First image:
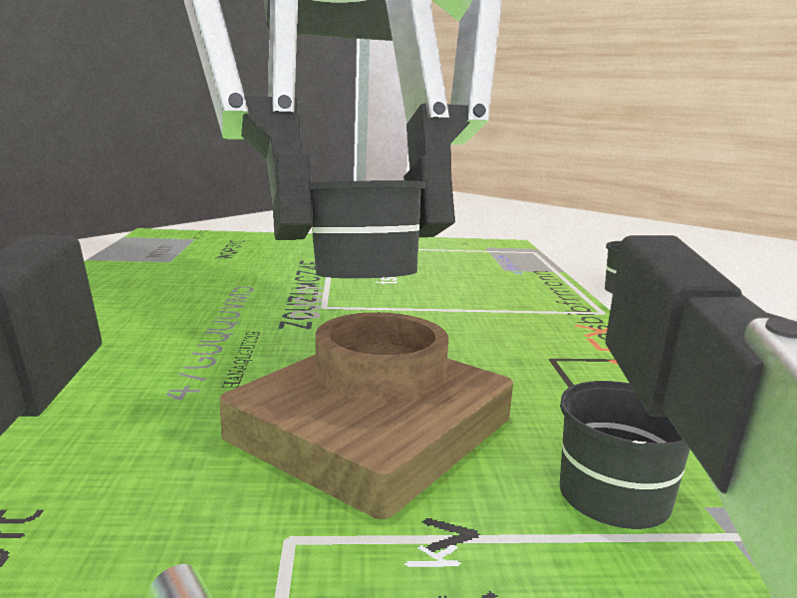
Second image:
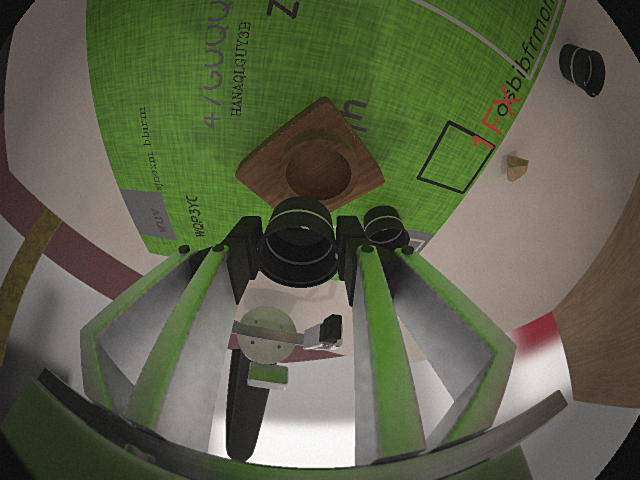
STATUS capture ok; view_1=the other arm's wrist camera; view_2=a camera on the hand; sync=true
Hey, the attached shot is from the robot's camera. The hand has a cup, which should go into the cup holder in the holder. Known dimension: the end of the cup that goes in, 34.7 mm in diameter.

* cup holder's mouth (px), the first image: x=382, y=334
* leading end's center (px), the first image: x=366, y=272
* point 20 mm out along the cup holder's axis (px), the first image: x=384, y=283
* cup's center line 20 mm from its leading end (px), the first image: x=365, y=214
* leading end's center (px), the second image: x=301, y=222
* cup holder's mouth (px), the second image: x=318, y=175
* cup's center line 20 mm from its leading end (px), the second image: x=298, y=246
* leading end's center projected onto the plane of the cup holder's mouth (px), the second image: x=303, y=192
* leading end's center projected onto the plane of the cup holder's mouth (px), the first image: x=364, y=348
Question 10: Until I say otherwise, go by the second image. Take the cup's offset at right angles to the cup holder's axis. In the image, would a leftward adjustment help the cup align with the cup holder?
No
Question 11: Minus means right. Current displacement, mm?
9 mm
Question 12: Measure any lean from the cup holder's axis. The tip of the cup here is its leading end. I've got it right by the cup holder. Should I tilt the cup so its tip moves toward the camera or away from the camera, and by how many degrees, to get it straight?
Tip toward the camera, 10.2°
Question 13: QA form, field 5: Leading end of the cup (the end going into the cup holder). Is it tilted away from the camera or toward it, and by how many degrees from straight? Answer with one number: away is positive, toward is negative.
10.2°
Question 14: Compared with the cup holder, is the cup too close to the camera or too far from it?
Too far
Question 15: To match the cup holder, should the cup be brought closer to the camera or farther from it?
Closer
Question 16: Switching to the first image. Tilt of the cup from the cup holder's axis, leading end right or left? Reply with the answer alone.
right
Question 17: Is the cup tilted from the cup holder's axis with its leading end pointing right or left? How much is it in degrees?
3.4 degrees right
